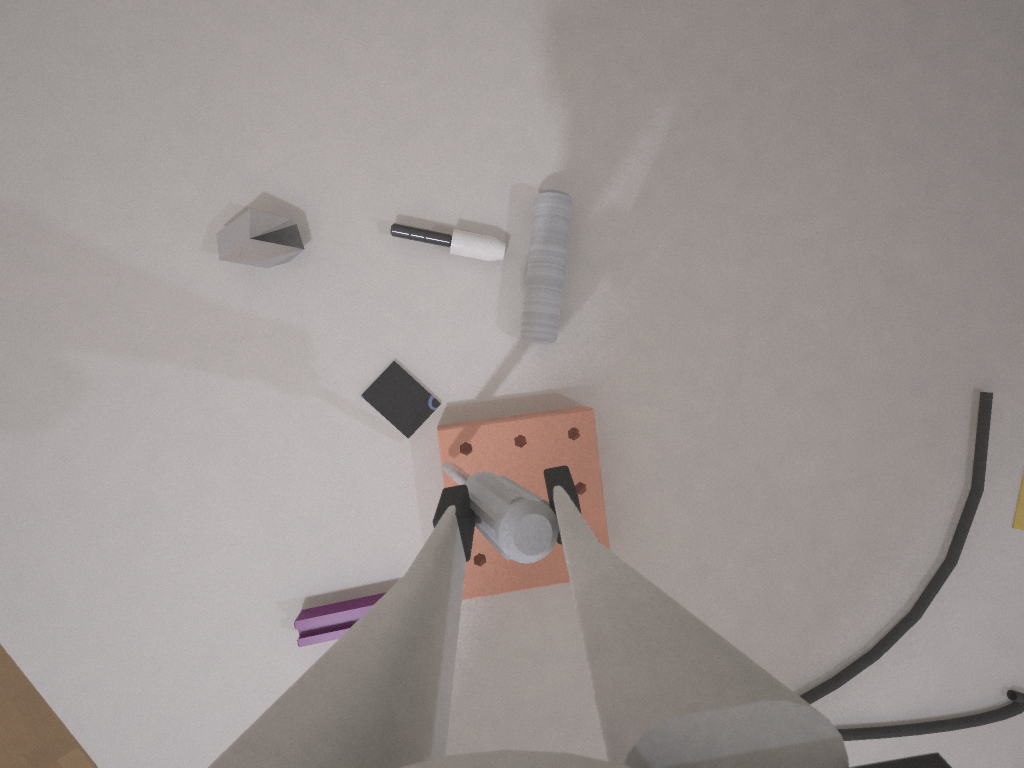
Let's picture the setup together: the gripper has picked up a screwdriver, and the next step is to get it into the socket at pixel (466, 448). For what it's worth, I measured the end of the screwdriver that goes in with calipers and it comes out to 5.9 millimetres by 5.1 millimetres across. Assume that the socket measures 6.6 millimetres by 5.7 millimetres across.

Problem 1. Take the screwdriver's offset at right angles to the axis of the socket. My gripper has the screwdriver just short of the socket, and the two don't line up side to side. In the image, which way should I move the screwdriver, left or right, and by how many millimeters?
Right, 8.6 mm

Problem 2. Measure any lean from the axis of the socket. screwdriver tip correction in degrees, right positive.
11

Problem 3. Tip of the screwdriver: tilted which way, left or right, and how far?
11° to the left

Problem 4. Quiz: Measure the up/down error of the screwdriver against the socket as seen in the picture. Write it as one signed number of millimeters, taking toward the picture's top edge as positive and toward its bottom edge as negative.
-7.0 mm

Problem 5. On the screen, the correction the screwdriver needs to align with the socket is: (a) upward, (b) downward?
(a) upward

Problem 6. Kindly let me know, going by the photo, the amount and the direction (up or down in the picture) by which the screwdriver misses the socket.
Down, 7.0 mm
